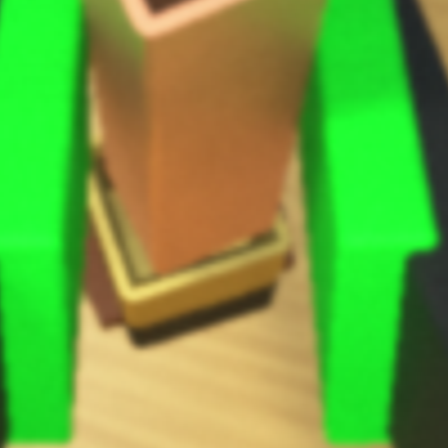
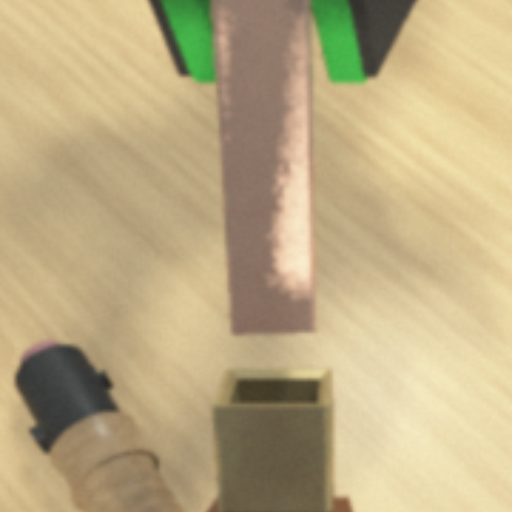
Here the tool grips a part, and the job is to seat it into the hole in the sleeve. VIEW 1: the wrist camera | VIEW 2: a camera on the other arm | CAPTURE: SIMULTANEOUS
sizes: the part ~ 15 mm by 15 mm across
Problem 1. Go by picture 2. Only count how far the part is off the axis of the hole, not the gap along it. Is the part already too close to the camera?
No
